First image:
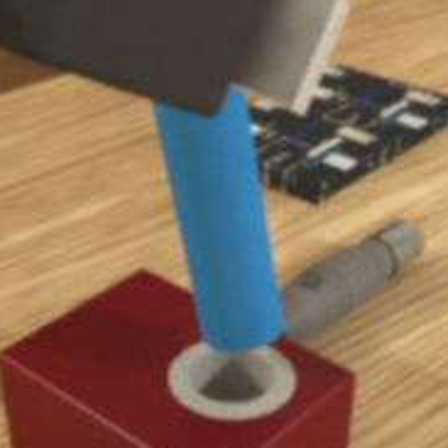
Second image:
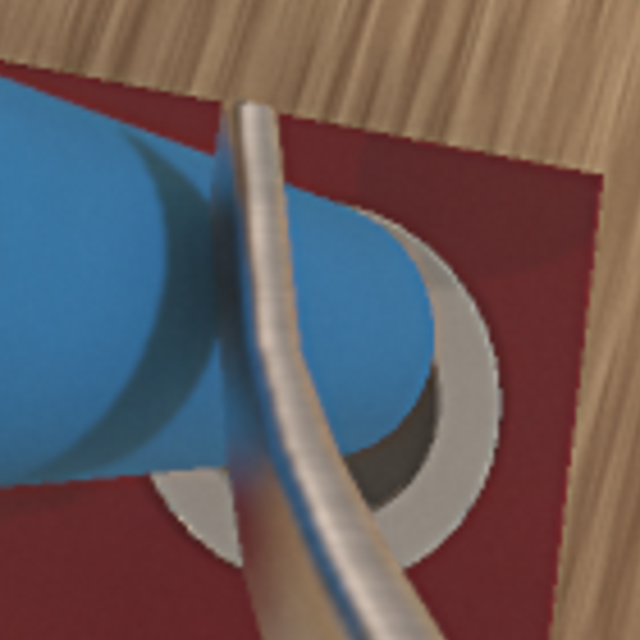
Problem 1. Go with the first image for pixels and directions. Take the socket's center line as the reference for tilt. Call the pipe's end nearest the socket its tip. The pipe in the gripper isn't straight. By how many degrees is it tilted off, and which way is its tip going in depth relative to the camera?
5°, tip toward the camera

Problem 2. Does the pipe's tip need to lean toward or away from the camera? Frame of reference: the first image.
It needs to lean away from the camera.

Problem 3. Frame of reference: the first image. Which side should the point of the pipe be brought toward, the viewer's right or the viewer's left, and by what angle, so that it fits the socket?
The viewer's left, 11°

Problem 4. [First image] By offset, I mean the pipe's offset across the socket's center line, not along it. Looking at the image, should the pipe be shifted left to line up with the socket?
Yes

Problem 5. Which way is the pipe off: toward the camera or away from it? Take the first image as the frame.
Away from the camera, 5 mm.

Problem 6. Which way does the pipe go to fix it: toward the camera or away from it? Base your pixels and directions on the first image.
Toward the camera, 5 mm.

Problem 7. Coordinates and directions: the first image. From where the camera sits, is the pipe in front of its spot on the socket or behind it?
behind
